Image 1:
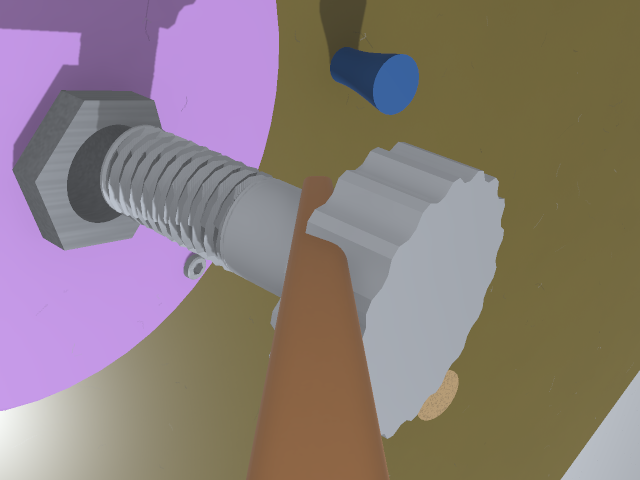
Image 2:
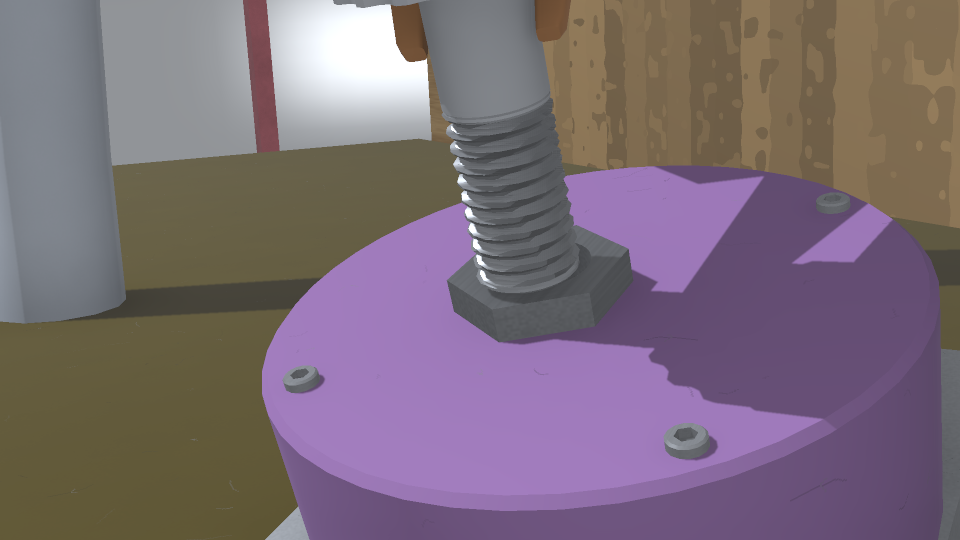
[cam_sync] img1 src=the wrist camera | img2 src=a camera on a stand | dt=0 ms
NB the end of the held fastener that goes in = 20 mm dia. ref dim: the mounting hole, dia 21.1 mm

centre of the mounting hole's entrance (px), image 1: [110, 174]
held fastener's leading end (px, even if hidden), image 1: [135, 168]
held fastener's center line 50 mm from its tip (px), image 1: [326, 259]
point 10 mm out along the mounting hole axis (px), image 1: [143, 191]
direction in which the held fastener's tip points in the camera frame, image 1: [-0.79, -0.37, 0.49]
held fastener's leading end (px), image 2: [529, 271]
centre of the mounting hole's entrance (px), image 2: [536, 264]
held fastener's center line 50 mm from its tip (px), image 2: [478, 9]
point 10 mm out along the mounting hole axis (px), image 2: [528, 217]
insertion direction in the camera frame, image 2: [0.19, 0.89, 0.42]
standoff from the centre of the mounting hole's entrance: 1 mm
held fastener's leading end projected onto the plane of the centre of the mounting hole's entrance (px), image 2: [530, 277]
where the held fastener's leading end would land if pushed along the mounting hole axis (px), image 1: [130, 166]
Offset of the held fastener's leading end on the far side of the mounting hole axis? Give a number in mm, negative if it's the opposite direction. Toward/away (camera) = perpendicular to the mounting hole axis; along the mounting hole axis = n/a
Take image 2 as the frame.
-5
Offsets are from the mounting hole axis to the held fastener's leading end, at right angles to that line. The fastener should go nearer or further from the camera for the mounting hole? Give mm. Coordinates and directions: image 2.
Further, 5 mm.
